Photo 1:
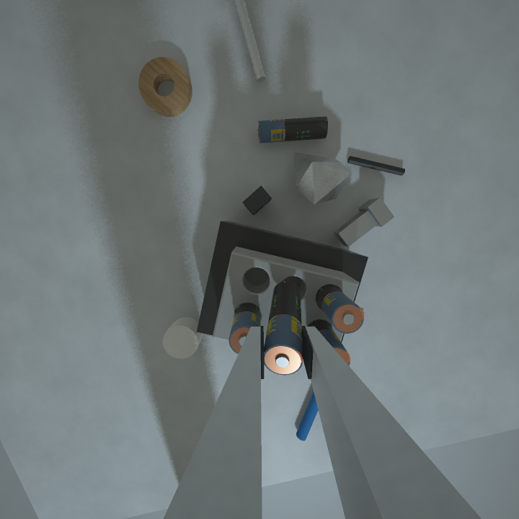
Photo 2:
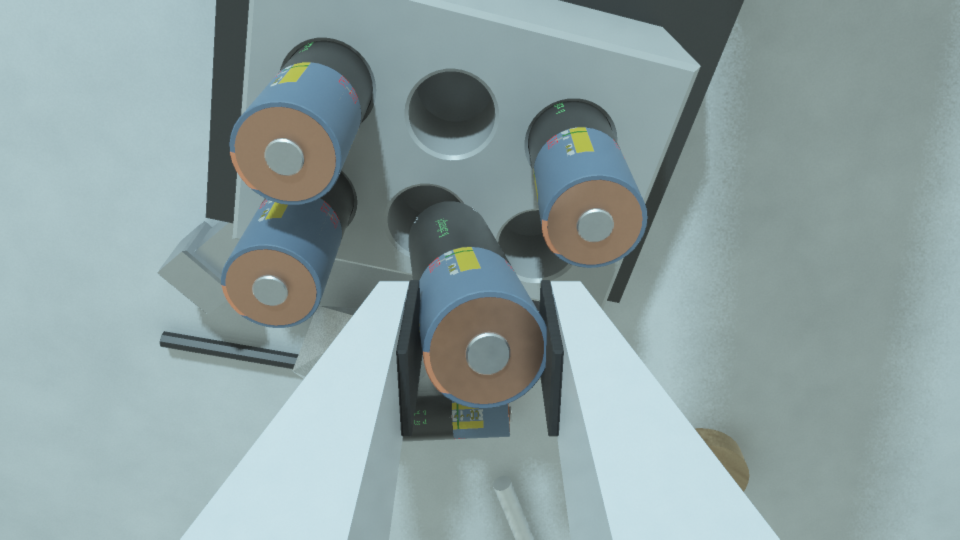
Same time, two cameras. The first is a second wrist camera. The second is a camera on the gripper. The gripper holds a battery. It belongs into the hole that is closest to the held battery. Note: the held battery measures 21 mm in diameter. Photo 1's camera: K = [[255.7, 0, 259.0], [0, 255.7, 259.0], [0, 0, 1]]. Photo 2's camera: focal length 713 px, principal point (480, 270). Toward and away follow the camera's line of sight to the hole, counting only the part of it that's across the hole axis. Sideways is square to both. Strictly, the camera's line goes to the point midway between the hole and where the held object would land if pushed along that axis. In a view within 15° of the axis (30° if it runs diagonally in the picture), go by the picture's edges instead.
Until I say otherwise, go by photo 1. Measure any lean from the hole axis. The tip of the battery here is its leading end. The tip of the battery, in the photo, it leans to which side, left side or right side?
right
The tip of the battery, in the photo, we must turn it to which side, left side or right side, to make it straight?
left
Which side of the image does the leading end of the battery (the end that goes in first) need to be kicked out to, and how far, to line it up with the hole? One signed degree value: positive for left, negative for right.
12°
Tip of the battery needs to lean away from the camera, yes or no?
Yes
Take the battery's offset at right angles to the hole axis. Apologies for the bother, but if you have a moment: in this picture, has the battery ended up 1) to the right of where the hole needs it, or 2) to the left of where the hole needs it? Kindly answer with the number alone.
2
